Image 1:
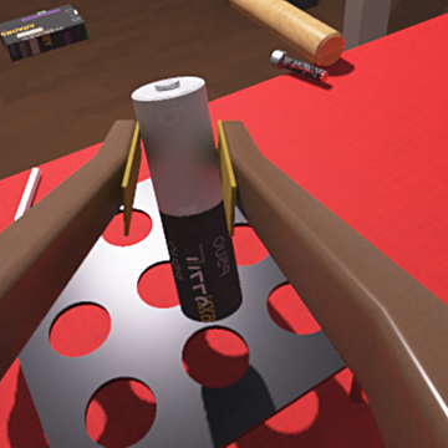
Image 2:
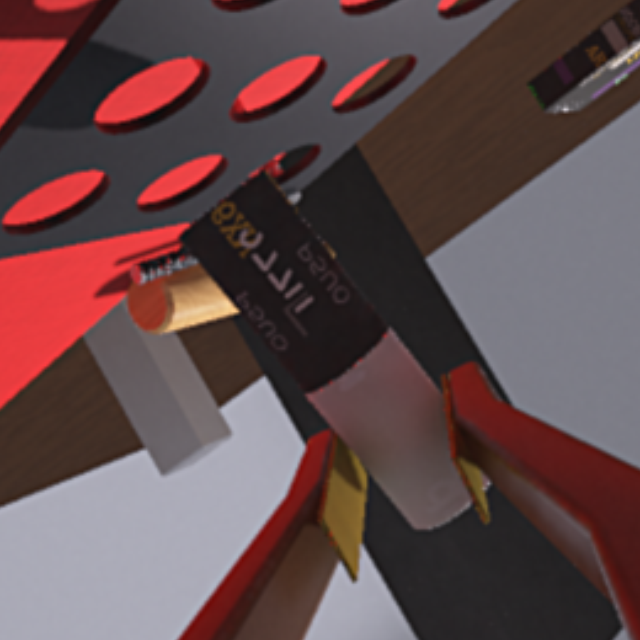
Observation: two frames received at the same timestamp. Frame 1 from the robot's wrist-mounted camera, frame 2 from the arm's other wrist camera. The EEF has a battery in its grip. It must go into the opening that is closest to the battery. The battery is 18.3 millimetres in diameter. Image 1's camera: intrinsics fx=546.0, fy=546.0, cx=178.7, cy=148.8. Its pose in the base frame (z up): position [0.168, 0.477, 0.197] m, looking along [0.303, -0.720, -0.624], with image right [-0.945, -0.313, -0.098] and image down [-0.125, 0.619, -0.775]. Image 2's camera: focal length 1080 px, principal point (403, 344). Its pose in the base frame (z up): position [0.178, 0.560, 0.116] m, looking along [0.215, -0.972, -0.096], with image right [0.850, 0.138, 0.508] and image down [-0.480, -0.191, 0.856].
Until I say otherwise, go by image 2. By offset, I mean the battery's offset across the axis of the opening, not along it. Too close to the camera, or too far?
Too far.

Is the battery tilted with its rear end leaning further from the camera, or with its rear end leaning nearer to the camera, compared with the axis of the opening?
further

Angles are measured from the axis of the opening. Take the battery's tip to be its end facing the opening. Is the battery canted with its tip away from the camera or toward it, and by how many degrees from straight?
Tip toward the camera, 16°

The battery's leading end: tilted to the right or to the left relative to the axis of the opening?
left

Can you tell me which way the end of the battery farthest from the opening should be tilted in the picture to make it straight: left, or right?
Left
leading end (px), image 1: (211, 302)
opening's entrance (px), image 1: (215, 354)
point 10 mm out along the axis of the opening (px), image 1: (213, 336)
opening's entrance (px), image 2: (153, 97)
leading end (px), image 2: (219, 201)
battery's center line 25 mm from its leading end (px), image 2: (314, 319)
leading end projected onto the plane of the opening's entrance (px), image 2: (165, 107)
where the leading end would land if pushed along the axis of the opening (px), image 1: (215, 338)
